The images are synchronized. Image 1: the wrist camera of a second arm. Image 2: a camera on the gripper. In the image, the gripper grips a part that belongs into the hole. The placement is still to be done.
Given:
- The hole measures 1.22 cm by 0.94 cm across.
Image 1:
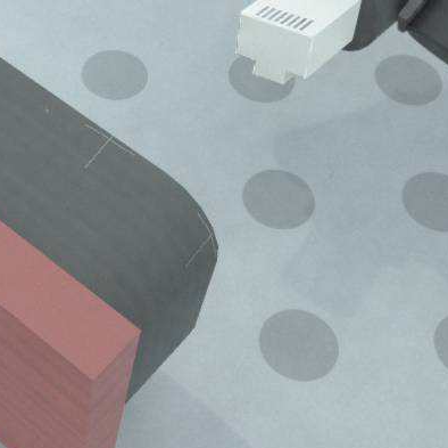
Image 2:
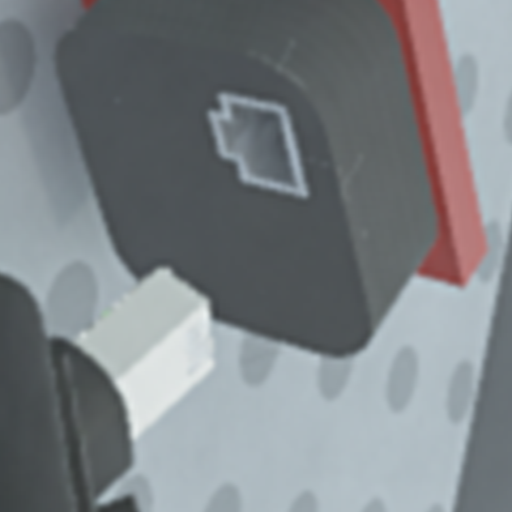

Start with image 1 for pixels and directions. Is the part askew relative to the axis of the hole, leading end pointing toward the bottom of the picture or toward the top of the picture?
Up

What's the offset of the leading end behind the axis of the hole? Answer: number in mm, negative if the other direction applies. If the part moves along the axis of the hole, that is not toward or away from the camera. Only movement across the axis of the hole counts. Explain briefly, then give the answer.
Image 1: leading end at (272, 45), hole at (134, 197)
Image 2: leading end at (188, 316), hole at (263, 144)
Let g be the gap along the axis, d the offset away from image 1's camera, and s the offset downward in image 1
s ≈ -1.9 mm
In image 1 it looks 28.9 mm out along the axis: 0.87 g - 0.49 d = 28.9
In image 2 it looks 20.3 mm out along the axis: 0.78 g + 0.54 d - 0.33 s = 20.3
Solving: g = 29.6 mm, d = -6.4 mm
Final answer: -6.4

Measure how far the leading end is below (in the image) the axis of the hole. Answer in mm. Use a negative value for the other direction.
-1.9

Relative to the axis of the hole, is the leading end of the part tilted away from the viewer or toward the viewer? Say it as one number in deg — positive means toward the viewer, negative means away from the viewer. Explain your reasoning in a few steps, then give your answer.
Leading end at (272, 45)
10 mm back along its center line: (306, 19)
If it were straight, that would be at (311, 8)
The difference has a component of 10.6 px away from the viewer
At about 5.13 px/mm, that's 10.6 / 5.13 = 2.1 mm
Its rear end leans asin(2.1 / 10) = 12° that way, so its leading end points toward the viewer
Final answer: 12

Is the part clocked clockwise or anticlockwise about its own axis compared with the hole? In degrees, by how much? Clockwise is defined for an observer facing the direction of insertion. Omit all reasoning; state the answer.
Clockwise, 13 degrees

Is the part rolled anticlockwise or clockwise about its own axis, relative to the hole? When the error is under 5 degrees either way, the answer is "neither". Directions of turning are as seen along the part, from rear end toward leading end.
Clockwise
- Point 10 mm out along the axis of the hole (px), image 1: (179, 154)
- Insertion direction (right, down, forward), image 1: [-0.67, 0.64, -0.38]
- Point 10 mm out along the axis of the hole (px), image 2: (223, 194)
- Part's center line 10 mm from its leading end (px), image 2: (126, 371)
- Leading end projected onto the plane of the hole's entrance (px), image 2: (310, 153)
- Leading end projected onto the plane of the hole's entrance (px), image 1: (141, 170)
